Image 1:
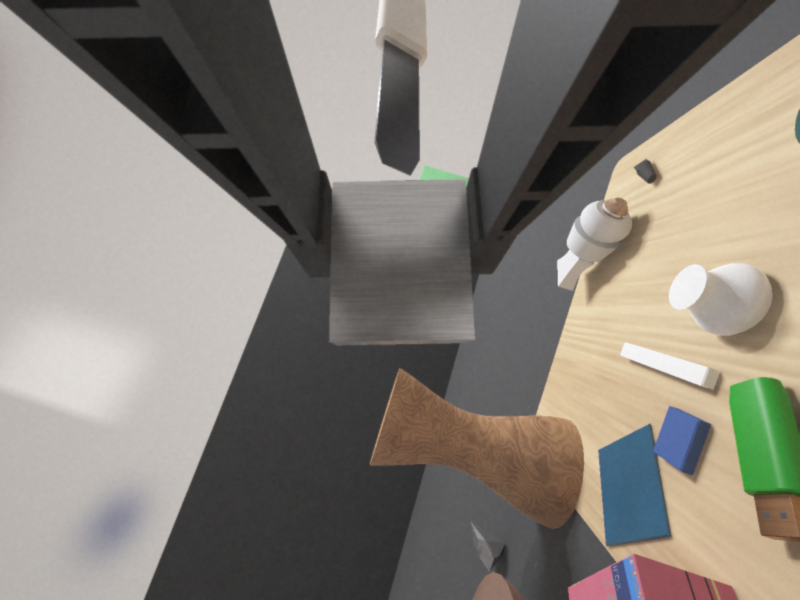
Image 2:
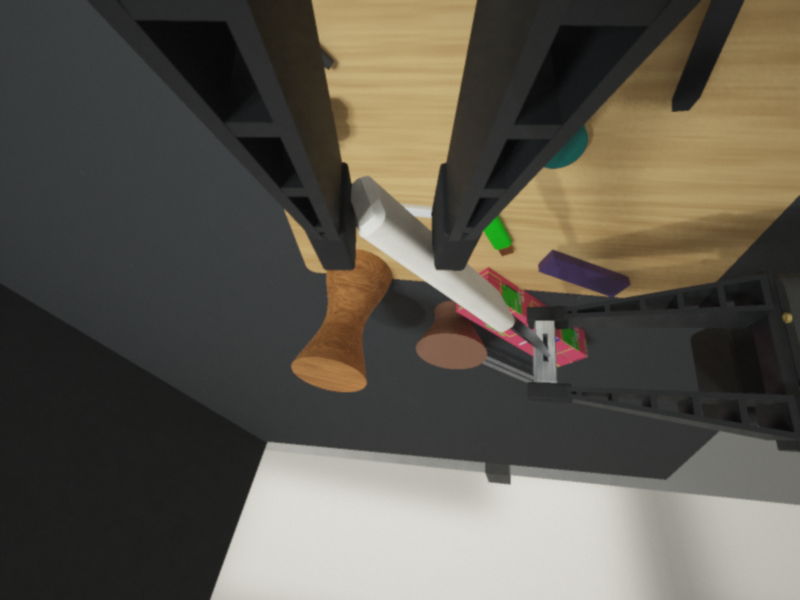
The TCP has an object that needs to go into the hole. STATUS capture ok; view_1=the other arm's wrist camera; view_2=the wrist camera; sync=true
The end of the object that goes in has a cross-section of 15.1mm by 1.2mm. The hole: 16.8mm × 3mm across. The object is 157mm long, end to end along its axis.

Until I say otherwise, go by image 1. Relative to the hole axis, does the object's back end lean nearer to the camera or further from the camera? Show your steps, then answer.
Leading end at (396, 169)
50 mm back along its center line: (400, 75)
If it were straight, that would be at (394, 26)
The difference has a component of 42.0 px further from the camera
At about 2.5 px/mm, that's 42.0 / 2.5 = 16.8 mm
Its back end leans asin(16.8 / 50) = 20° that way, so its leading end points nearer to the camera
So: further
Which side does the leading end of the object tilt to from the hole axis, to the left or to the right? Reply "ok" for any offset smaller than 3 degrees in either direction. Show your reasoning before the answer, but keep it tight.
Leading end at (396, 169)
50 mm back along its center line: (400, 75)
If it were straight, that would be at (394, 26)
The difference has a component of 5.0 px to the right
At about 2.94 px/mm, that's 5.0 / 2.94 = 1.7 mm
Its back end leans asin(1.7 / 50) = 2° that way, so its leading end points to the left
So: ok
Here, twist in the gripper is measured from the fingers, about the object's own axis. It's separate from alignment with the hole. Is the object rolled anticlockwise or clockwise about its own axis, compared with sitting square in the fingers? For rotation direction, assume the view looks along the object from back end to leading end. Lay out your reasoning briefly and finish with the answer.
Across its leading end, its midline runs from (382, 162) to (410, 175)
Square in the fingers, that would run from (380, 167) to (412, 171)
So it's rolled about 20° anticlockwise
So: anticlockwise
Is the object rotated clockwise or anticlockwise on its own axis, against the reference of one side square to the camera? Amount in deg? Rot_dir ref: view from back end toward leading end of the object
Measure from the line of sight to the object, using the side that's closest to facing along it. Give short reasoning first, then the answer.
Across its leading end, its midline runs from (382, 162) to (410, 175)
Square to the camera, that would run from (380, 168) to (412, 169)
So it's rolled about 26° anticlockwise
So: anticlockwise, 26 degrees
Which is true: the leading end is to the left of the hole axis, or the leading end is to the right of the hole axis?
left
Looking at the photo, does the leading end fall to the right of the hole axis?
no
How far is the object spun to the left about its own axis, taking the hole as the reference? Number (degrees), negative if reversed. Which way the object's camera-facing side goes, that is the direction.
-28
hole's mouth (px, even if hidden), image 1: (405, 189)
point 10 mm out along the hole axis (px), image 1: (404, 158)
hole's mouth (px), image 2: (545, 347)
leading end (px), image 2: (546, 348)
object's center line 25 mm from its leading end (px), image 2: (531, 337)
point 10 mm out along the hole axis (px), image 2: (546, 343)
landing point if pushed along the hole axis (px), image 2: (545, 351)
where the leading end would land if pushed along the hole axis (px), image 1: (397, 189)
